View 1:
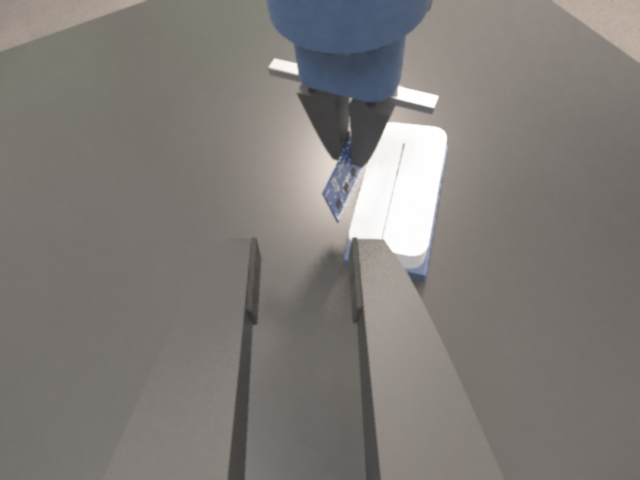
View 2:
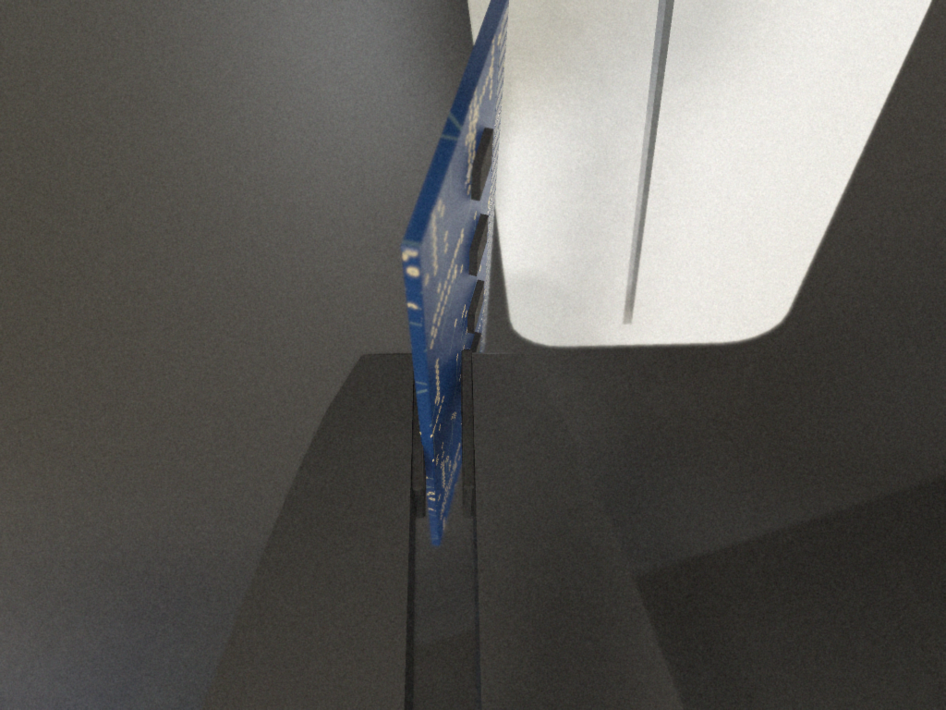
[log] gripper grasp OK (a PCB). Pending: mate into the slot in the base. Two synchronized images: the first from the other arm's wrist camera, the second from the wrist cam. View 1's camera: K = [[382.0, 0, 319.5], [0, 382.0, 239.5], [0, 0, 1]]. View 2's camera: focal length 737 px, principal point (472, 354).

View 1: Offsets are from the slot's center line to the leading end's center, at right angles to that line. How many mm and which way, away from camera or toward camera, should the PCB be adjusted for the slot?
4 mm toward the camera.
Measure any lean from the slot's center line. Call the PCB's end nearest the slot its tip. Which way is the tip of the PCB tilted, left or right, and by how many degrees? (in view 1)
Right, 11 degrees
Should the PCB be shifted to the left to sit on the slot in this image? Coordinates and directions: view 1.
No
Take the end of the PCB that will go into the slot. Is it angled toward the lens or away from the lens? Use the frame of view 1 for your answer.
Toward the lens
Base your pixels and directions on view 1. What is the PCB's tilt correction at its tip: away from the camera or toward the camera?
The tip needs 4° away from the camera.
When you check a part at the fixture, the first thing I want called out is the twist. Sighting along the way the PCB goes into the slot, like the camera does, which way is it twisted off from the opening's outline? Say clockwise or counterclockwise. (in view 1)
clockwise
